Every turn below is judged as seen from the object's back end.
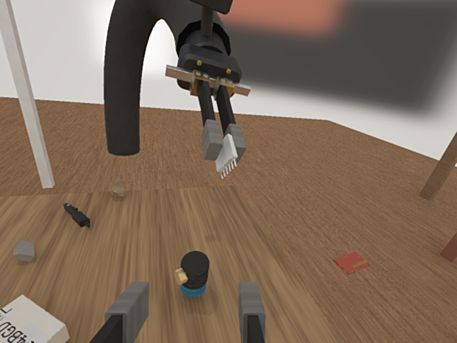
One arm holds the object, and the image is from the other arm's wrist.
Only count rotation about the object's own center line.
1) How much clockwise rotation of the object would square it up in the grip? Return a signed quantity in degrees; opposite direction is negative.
17.2
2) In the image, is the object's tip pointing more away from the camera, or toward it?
toward
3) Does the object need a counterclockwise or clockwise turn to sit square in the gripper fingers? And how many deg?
clockwise, 17.2 degrees
